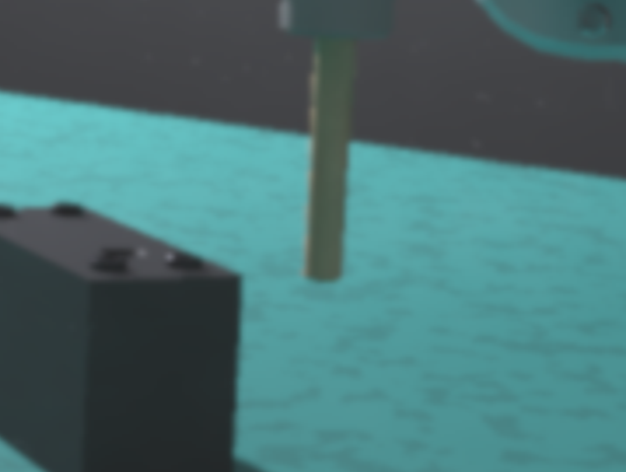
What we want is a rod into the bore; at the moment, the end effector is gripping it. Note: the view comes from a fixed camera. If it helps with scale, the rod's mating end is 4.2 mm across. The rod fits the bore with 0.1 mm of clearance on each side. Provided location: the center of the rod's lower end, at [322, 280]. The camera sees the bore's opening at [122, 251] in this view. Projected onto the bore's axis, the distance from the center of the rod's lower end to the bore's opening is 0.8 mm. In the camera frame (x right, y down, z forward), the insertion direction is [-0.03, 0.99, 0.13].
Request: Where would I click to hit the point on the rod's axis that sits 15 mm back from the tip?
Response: [330, 140]
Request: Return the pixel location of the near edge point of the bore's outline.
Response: [121, 255]
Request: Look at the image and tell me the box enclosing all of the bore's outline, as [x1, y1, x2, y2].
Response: [103, 248, 142, 255]
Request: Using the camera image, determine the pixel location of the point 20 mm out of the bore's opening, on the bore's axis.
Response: [130, 76]
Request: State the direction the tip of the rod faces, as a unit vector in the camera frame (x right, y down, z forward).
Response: [-0.03, 0.99, 0.13]
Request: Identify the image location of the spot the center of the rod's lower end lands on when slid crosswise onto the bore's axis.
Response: [123, 245]
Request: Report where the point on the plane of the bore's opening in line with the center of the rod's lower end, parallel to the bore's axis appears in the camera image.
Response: [322, 287]
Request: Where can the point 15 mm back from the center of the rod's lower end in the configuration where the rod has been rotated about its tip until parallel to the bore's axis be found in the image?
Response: [330, 140]
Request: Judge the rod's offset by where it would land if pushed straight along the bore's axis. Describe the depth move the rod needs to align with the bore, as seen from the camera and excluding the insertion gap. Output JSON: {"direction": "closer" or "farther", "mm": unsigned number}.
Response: {"direction": "farther", "mm": 14.2}
